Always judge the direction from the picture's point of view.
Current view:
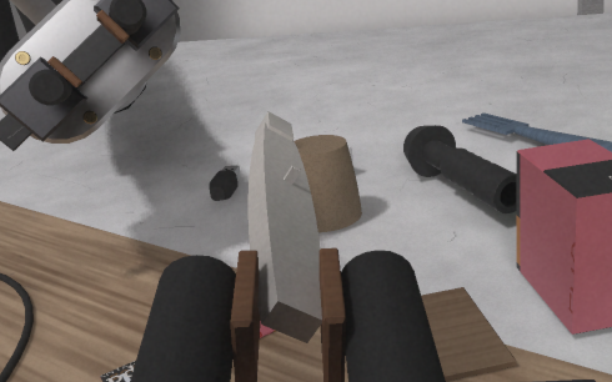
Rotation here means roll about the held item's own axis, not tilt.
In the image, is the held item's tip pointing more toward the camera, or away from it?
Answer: away
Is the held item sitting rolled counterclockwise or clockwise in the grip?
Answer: clockwise
